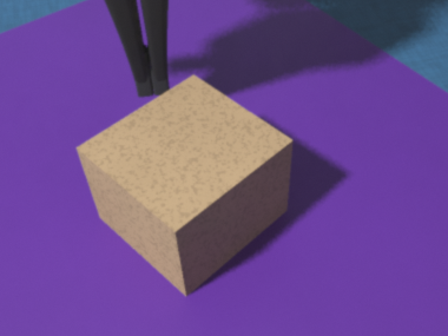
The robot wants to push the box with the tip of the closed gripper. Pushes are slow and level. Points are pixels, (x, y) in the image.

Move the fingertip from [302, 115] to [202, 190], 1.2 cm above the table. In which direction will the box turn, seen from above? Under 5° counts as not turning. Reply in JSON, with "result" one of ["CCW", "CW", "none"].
{"result": "none"}
